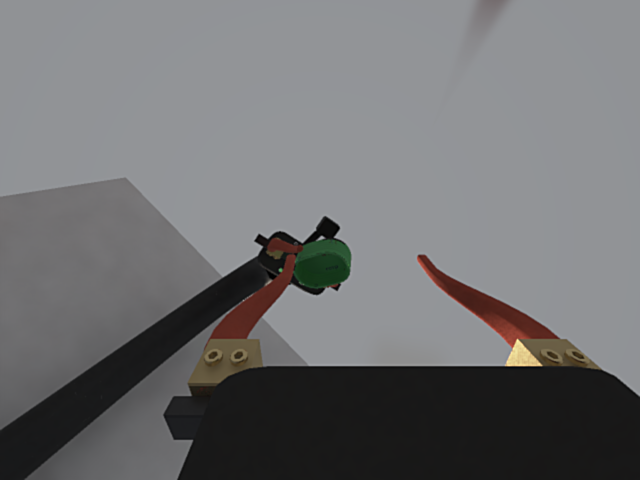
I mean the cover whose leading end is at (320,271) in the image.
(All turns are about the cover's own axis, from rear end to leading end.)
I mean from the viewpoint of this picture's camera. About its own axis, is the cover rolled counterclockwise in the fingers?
No

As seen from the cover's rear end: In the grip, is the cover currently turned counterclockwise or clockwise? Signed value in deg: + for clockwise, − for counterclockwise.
-30

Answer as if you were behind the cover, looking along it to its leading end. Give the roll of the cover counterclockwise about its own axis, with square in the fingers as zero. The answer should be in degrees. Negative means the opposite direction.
30

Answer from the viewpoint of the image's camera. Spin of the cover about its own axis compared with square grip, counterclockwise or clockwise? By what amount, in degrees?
Clockwise, 30 degrees
